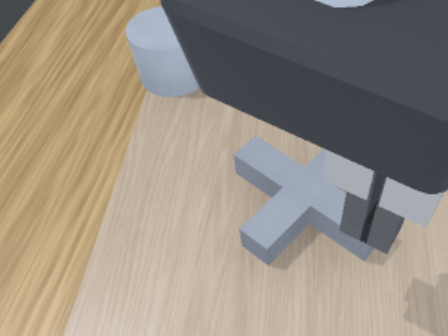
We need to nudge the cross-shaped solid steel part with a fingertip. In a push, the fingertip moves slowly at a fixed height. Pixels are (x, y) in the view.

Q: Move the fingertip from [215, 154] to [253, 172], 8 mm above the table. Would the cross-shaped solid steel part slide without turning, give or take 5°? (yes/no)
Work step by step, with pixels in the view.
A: In the view, it goes mostly right.
The center of mass is at [306, 195].
The push's line passes through the center of mass.
Pushing right, through the center of mass, slides it with almost no turn.
Answer: yes
